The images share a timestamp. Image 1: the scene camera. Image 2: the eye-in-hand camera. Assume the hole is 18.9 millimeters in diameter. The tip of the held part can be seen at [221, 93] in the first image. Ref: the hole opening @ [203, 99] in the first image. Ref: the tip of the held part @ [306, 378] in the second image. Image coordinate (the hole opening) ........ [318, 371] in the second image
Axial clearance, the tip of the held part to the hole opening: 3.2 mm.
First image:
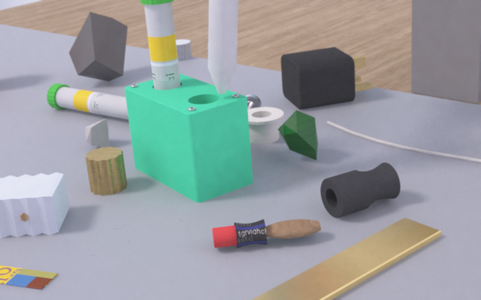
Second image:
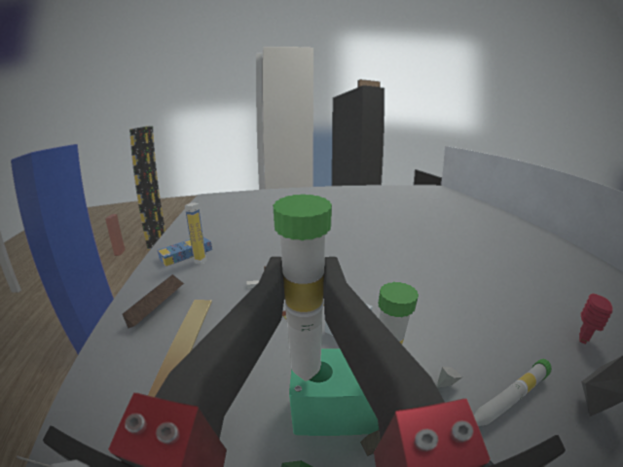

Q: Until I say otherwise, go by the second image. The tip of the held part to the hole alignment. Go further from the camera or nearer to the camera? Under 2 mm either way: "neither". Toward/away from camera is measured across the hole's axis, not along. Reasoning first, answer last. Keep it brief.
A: The second image: tip at [306, 378], hole at [318, 371]
The first image: tip at [221, 93], hole at [203, 99]
Let g be the gap along the axis, d the offset away from the second image's camera, and s the offset to the right in the second image
s ≈ -7.5 mm
In the second image it looks -4.4 mm out along the axis: 0.63 g + 0.77 d + 0.03 s = -4.4
In the first image it looks 2.6 mm out along the axis: 0.95 g - 0.17 d + 0.26 s = 2.6
Solving: g = 3.3 mm, d = -8.1 mm
Answer: further
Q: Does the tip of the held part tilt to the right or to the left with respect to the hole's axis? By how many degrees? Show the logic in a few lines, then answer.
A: Tip at [306, 378]
50 mm back along its center line: [304, 326]
If it were straight, that would be at [305, 317]
The difference has a component of 0.1 px to the right
At about 2.03 px/mm, that's 0.1 / 2.03 = 0.0 mm
Its top leans asin(0.0 / 50) = 0° that way
Answer: 0 deg
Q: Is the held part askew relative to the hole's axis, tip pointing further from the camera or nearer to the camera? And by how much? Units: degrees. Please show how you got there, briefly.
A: If it were straight, the held part would be seen about 38° from end-on
It's seen about 31° from end-on
Its top leans 38 - 31 = 7° nearer to the camera, so its tip points further from the camera
Answer: further, 7 deg
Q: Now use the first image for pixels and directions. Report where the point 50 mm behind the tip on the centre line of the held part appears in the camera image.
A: [223, 8]
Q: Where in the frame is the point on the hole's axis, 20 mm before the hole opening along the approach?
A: [200, 66]
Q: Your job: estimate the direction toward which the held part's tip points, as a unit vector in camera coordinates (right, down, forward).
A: [-0.03, 0.95, 0.30]
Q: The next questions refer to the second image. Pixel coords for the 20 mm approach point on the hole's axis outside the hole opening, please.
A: [318, 350]
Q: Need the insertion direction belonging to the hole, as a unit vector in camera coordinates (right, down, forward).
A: [0.00, 0.93, 0.37]
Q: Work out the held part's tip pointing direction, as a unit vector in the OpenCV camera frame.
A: [0.00, 0.88, 0.48]
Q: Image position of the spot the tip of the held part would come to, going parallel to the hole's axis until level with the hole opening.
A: [306, 381]
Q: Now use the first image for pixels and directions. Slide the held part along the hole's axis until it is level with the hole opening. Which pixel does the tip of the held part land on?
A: [222, 98]
